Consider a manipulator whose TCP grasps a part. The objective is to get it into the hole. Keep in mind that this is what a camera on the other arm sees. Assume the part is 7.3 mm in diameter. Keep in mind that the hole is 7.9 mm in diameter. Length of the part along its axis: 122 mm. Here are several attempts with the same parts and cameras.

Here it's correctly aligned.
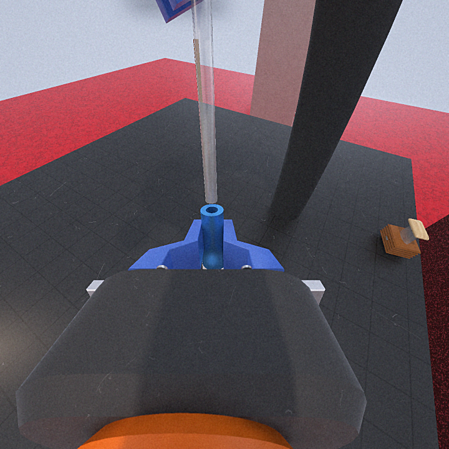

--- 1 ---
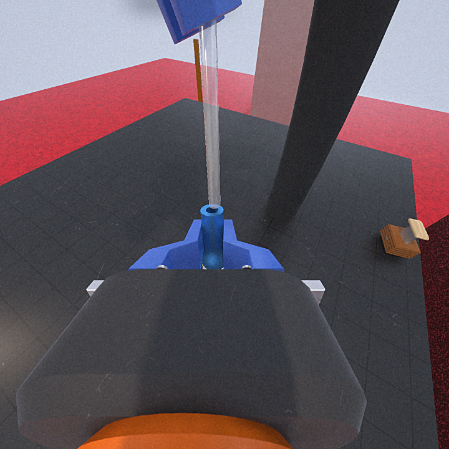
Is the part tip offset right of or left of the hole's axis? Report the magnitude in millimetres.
right, 1.9 mm
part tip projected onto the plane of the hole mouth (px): (214, 209)
